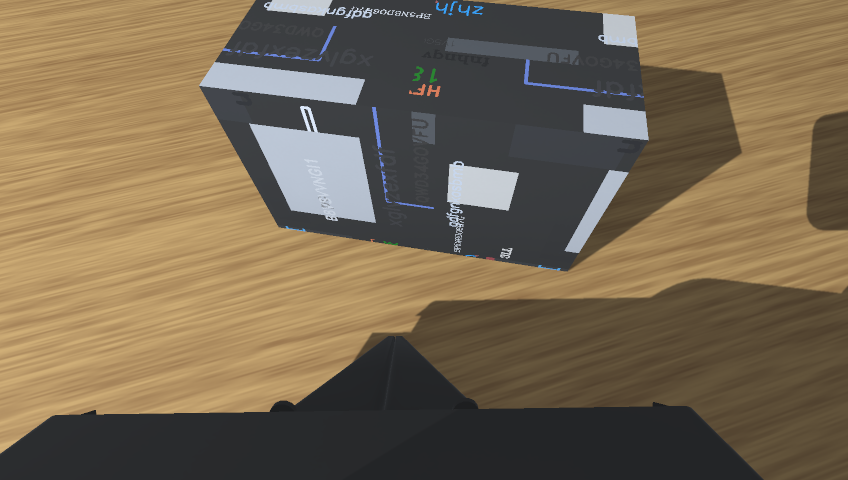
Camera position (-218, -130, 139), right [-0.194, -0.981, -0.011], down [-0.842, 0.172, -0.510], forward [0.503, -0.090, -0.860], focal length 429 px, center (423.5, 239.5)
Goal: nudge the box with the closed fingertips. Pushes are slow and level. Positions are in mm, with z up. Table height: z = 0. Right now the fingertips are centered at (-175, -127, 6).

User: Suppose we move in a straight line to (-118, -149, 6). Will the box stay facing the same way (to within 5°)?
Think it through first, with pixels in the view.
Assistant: The push goes from (395, 341) to (427, 189).
In the view, it goes mostly up.
The center of mass is at (429, 138). Projected to the push's height, it's at (429, 188).
The push's line passes through the center of mass.
Pushing up, through the center of mass, slides it with almost no turn.
Answer: Yes.
